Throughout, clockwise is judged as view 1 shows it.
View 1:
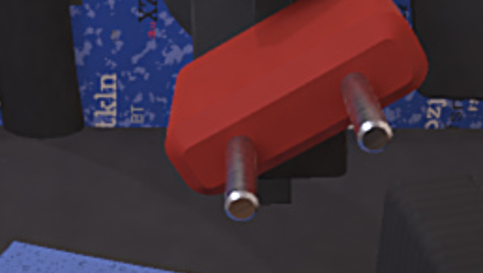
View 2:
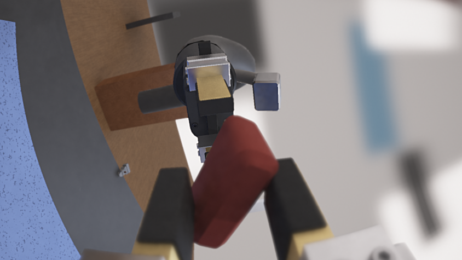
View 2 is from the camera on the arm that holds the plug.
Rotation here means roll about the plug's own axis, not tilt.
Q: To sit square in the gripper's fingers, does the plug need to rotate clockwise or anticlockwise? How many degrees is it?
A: 30° clockwise
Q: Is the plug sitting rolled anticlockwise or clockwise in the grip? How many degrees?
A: 30° anticlockwise
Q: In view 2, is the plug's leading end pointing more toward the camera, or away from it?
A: Away
